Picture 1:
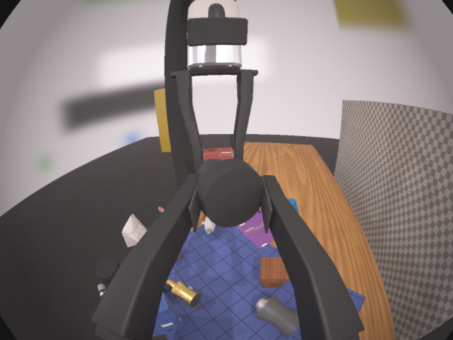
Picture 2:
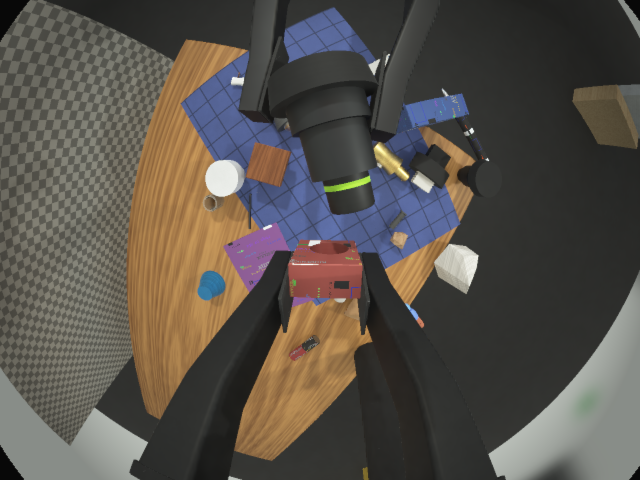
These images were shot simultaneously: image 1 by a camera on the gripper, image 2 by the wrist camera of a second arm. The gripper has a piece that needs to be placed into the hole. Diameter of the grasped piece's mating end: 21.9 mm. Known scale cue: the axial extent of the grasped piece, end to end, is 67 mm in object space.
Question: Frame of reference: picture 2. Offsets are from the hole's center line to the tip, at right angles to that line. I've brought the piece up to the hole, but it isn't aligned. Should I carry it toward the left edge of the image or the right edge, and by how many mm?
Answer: The left edge, 11.8 mm
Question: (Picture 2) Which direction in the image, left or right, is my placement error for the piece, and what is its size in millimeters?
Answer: Right, 11.8 mm
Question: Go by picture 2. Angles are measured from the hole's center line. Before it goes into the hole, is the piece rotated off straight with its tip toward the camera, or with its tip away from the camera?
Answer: It's rotated with its tip away from the camera.
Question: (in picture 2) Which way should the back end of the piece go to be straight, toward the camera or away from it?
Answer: Away from the camera, by 5.0°.
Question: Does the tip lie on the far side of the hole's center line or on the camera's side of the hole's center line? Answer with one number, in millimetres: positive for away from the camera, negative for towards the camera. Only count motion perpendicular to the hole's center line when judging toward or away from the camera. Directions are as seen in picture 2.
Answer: -18.4
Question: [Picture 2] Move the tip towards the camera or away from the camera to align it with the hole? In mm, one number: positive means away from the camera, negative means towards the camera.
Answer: +18.4
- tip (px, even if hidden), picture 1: (208,169)
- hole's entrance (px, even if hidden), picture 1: (218,173)
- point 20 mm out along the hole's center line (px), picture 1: (219,181)
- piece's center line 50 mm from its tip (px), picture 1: (227,189)
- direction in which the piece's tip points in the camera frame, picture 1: [-0.41, -0.34, 0.85]
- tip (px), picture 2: (353,207)
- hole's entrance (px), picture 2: (329,248)
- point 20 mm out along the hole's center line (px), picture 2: (329,213)
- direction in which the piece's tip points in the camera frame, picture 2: [0.26, 0.91, 0.33]
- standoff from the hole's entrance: 26.4 mm
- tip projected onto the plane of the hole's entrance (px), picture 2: (350,259)
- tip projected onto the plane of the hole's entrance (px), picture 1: (208,159)
